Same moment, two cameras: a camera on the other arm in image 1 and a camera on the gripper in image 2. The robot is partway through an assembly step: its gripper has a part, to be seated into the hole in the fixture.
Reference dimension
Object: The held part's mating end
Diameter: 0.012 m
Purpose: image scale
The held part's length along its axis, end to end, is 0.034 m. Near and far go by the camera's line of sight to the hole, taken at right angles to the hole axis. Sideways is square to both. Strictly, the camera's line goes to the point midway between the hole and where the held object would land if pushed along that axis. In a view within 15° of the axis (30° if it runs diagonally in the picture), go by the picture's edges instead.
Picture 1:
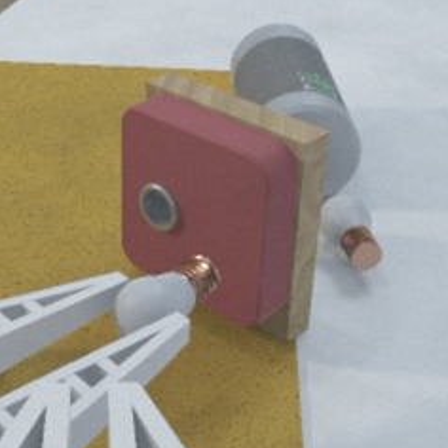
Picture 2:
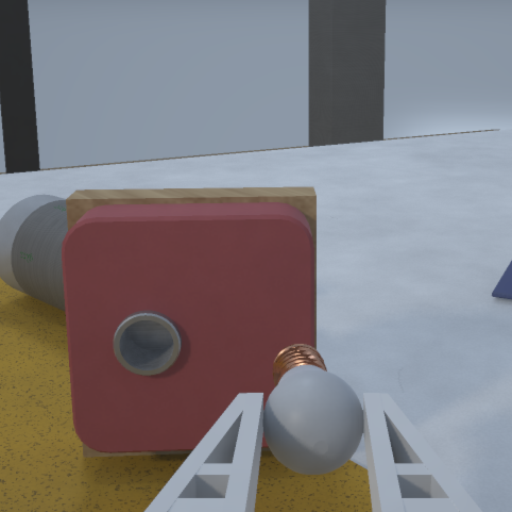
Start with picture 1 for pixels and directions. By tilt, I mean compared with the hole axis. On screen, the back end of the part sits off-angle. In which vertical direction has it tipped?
Down

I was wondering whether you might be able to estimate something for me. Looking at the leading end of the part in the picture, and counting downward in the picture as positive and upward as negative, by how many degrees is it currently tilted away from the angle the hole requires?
-3°

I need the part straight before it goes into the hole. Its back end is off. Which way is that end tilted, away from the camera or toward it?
Toward the camera.

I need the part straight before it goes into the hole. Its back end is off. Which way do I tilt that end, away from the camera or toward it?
Away from the camera.

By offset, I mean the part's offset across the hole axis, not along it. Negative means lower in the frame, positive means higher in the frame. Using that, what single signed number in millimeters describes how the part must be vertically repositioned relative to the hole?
+24.2 mm

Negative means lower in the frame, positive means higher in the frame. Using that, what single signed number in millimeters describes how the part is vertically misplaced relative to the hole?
-24.2 mm

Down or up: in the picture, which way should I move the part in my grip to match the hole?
up

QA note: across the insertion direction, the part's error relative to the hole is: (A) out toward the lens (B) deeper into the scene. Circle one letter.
A
